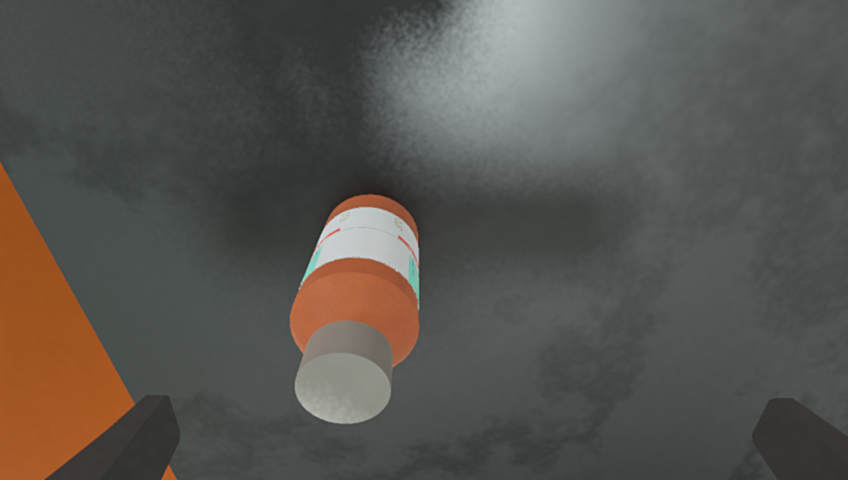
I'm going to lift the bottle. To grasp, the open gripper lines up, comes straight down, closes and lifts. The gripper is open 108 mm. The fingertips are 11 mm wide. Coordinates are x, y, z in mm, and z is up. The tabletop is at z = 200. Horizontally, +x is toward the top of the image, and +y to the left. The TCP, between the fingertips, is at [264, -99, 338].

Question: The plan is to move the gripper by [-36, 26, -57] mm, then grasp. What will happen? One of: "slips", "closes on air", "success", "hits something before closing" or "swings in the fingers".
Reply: success
